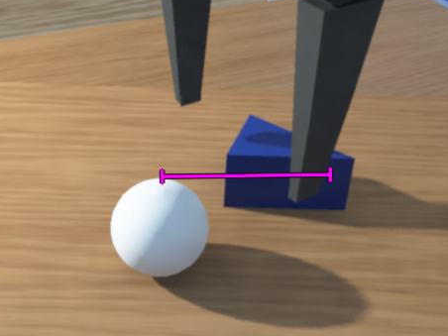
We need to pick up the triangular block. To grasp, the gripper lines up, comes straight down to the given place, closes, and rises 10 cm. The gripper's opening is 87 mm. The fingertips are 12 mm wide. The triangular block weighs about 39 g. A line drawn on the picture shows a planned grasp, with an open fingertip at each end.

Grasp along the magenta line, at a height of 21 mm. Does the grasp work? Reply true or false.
false
